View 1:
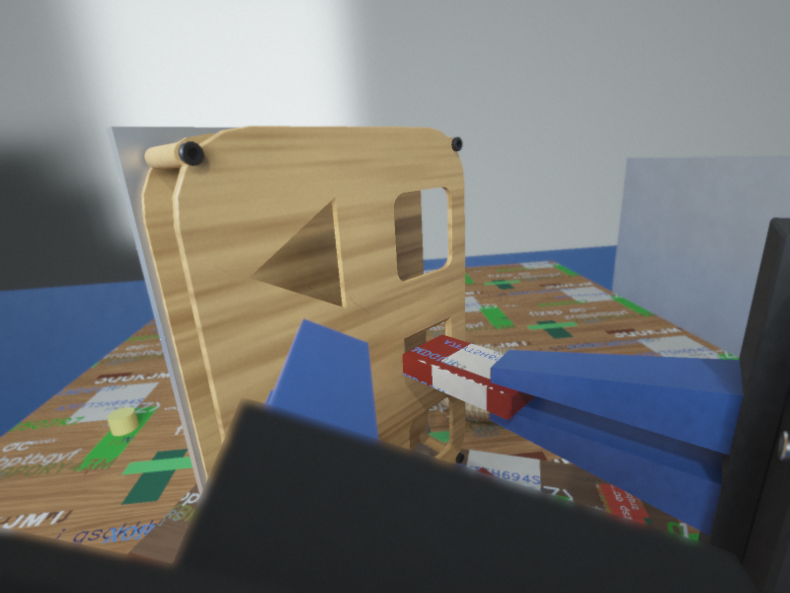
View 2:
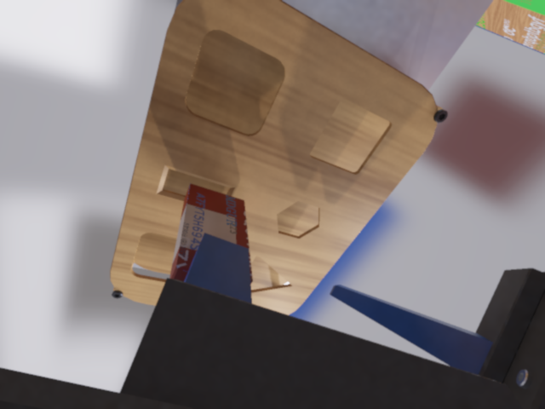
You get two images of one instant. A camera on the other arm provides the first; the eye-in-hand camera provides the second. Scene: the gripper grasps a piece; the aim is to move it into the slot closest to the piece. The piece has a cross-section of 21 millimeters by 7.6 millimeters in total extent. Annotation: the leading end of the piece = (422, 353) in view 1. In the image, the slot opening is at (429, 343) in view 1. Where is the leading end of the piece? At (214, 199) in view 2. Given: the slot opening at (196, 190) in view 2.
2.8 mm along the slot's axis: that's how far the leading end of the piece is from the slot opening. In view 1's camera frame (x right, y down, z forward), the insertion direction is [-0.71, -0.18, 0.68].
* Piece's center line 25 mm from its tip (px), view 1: (483, 375)
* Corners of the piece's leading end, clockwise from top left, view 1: (402, 354), (440, 335), (440, 352), (403, 372)
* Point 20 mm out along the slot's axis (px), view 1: (475, 358)
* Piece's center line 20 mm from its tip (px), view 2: (213, 233)
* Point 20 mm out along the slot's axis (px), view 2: (191, 224)
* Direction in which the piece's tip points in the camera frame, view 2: [-0.14, -0.59, 0.80]
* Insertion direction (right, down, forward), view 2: [-0.14, -0.59, 0.80]
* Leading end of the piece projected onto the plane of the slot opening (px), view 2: (215, 194)
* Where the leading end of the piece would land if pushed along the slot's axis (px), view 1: (416, 351)
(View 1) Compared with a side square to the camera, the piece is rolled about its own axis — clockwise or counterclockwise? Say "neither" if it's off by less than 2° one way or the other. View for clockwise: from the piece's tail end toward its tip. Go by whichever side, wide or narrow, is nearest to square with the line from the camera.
Counterclockwise
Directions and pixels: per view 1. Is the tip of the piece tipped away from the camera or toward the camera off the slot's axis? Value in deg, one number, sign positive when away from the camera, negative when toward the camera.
0
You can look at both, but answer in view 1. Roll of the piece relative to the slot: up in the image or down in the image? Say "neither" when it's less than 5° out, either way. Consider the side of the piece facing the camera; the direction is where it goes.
neither
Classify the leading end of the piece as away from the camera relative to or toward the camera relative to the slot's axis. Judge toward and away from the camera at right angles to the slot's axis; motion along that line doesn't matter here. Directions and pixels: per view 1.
Toward
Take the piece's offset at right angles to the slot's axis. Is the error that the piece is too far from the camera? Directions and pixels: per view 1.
No
